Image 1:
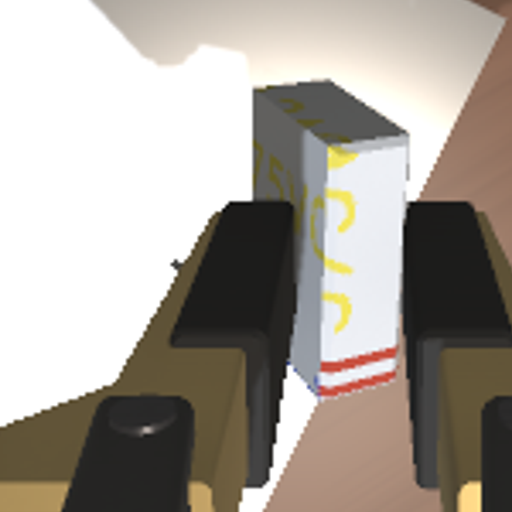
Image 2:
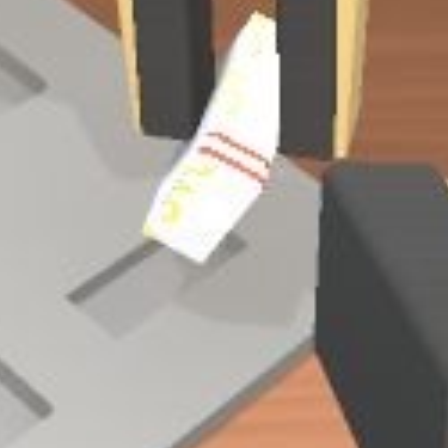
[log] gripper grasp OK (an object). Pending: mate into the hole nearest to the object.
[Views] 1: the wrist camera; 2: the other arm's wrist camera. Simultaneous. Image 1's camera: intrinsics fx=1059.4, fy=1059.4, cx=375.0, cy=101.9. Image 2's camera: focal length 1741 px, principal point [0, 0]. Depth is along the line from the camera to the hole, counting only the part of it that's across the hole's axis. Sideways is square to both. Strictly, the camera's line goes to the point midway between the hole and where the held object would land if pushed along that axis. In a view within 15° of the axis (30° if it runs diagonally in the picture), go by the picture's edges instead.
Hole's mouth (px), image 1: [252, 182]
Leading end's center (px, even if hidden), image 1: [285, 197]
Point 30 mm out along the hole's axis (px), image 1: [282, 251]
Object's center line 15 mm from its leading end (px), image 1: [336, 244]
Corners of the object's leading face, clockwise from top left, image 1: [256, 91], [318, 84], [311, 292], [254, 305]
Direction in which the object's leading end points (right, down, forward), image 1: [-0.48, -0.31, 0.82]
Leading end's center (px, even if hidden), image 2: [198, 176]
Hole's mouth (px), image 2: [159, 270]
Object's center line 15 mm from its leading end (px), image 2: [237, 124]
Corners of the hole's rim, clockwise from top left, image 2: [64, 296], [198, 205], [250, 245], [116, 340]
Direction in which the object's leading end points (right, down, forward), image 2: [-0.32, 0.60, 0.74]
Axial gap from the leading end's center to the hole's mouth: 19.5 mm
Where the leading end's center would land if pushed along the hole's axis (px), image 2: [176, 259]
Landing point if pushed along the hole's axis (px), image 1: [265, 158]
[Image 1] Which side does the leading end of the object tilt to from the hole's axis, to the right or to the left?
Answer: Left
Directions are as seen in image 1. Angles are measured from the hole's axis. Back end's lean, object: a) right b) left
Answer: a
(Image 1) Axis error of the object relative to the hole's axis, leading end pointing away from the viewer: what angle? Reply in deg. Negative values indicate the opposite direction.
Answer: -12.6
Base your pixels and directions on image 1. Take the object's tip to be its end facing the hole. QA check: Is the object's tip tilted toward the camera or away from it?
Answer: The tip is tilted 12.6° toward the camera.
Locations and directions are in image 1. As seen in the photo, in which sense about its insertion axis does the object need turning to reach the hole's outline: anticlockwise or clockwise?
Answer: clockwise
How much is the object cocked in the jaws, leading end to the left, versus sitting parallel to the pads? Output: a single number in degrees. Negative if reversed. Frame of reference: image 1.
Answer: 28.0
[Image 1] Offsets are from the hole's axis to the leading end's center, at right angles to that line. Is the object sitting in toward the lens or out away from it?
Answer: in
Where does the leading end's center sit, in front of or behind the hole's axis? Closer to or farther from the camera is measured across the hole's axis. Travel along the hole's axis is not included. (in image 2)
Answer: Behind
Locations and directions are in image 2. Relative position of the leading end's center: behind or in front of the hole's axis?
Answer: Behind
